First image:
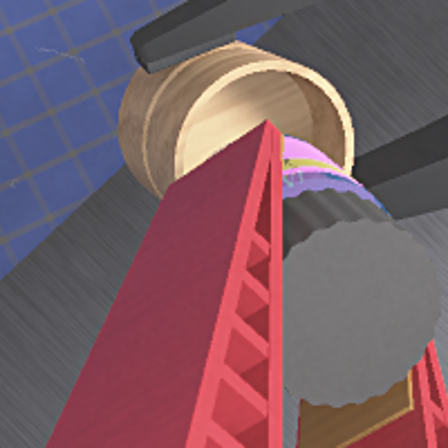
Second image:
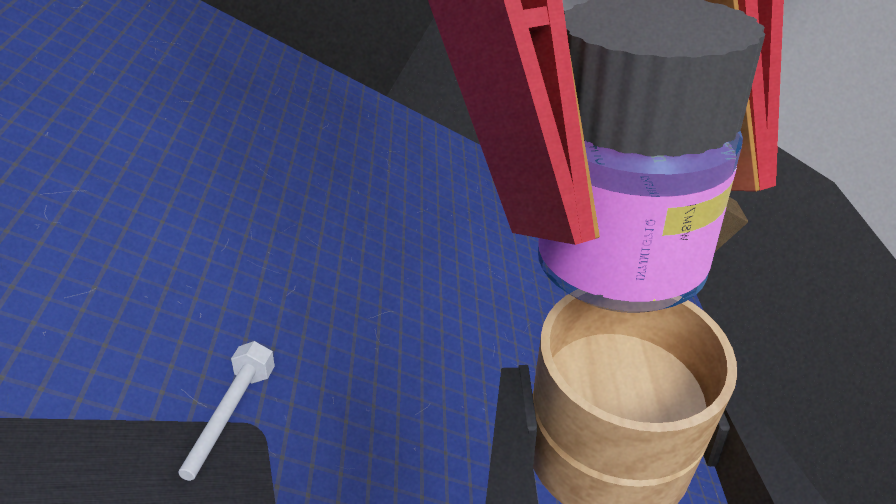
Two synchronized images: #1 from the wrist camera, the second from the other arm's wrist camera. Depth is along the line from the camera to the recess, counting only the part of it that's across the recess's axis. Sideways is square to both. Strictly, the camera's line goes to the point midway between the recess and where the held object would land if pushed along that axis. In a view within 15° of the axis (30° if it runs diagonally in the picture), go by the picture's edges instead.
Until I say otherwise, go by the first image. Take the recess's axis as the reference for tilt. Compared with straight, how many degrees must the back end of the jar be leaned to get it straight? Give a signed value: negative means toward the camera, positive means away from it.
+3°

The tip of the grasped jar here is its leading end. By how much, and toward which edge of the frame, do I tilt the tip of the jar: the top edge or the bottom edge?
6° toward the bottom edge

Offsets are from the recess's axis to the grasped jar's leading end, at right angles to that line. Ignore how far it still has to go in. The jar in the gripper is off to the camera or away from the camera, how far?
To the camera, 2 mm.

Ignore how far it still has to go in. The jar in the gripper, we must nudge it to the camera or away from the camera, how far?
Away from the camera, 2 mm.

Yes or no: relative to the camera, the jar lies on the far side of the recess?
No

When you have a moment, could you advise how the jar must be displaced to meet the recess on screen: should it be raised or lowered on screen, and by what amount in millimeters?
Raised, 8 mm
